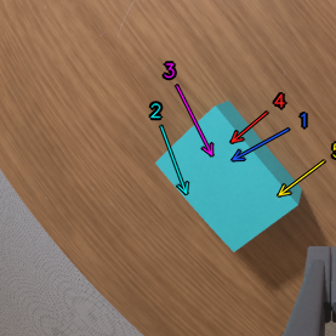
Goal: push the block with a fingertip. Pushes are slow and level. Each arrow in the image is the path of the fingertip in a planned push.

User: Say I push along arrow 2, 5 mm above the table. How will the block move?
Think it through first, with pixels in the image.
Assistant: The push goes from (161, 126) to (186, 193).
In the image, it goes mostly down.
The center of mass is at (229, 176). Projected to the push's height, it's at (234, 171).
The push's line passes left of the center of mass.
Pushing down, left of the center of mass, turns it counterclockwise.
Answer: It slides, and turns counterclockwise by about 35° (seen from above).
